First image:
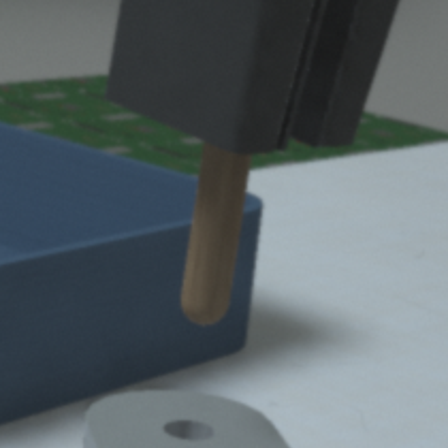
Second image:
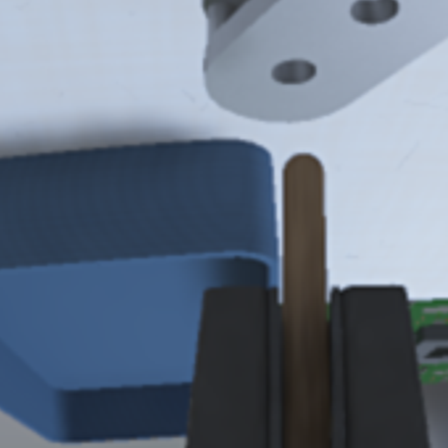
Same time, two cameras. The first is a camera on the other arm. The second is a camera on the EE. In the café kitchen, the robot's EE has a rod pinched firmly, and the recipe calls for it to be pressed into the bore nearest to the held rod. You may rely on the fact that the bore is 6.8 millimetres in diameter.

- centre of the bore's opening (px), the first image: (189, 430)
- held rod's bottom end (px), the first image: (201, 323)
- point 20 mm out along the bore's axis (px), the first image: (205, 278)
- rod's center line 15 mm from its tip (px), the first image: (220, 201)
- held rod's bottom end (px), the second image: (303, 155)
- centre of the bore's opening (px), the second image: (293, 72)
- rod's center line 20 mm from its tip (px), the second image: (305, 290)
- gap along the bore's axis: 14 mm
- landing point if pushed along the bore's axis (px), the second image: (295, 70)
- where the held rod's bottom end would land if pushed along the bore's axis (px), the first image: (190, 431)
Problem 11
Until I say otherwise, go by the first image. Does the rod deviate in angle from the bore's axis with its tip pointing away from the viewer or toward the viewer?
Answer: toward
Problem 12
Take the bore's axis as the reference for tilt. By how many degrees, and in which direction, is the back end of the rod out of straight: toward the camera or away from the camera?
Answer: 3°, away from the camera
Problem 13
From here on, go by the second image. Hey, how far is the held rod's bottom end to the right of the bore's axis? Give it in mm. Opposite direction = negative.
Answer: 0
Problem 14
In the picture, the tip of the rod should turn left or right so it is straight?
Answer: left
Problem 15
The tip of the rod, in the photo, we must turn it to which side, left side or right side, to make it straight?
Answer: left
